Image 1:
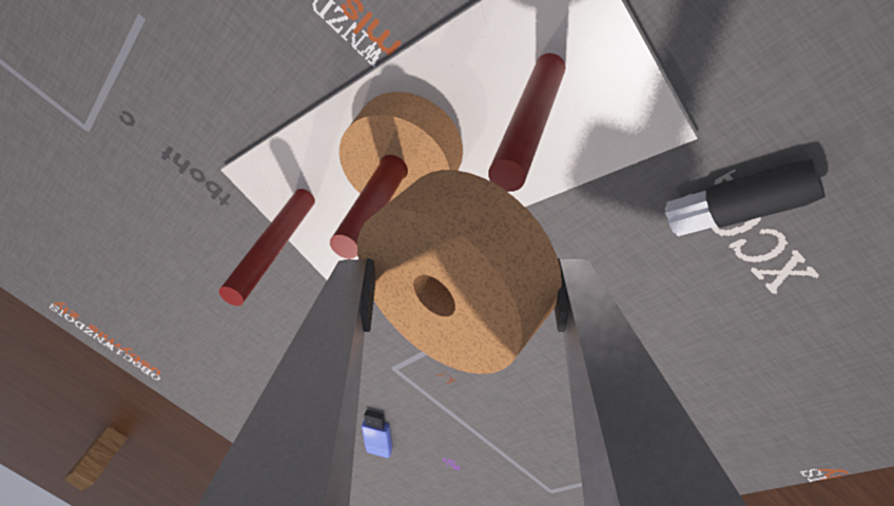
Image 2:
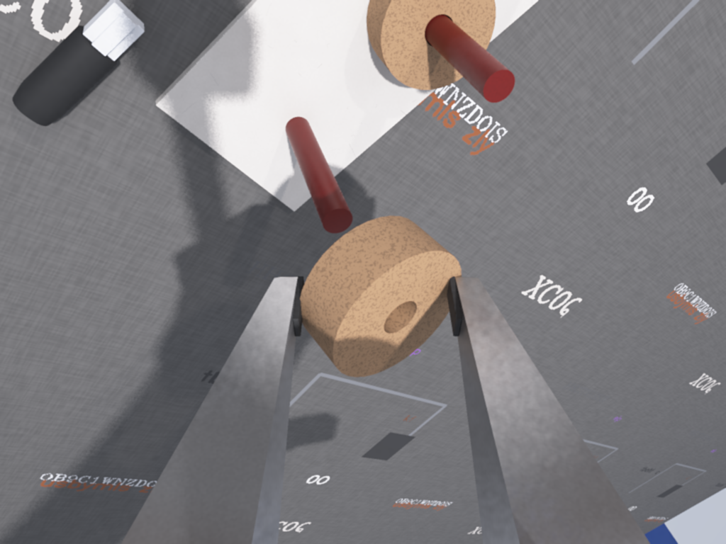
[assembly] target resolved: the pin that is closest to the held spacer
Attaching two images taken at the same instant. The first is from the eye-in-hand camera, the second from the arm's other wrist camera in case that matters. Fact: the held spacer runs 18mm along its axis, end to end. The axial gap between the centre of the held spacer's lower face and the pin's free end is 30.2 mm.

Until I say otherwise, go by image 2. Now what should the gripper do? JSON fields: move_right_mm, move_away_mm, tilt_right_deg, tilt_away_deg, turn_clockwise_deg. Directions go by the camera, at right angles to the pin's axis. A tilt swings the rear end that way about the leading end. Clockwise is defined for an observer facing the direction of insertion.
{"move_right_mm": -0.3, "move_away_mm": 1.1, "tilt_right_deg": -17, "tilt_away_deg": -6, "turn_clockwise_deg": 0}
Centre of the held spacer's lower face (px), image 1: (477,252)
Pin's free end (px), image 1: (506,176)
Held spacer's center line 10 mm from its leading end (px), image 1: (453,276)
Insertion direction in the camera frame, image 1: [0.29, -0.65, 0.70]
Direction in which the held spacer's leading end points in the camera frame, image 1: [0.57, -0.55, 0.61]
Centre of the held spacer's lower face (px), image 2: (364,279)
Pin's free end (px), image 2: (337,221)
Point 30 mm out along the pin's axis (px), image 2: (364,282)
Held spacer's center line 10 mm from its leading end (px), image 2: (384,300)
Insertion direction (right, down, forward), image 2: [-0.29, -0.67, 0.68]
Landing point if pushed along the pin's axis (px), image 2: (337,218)
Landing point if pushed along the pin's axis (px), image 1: (506,179)
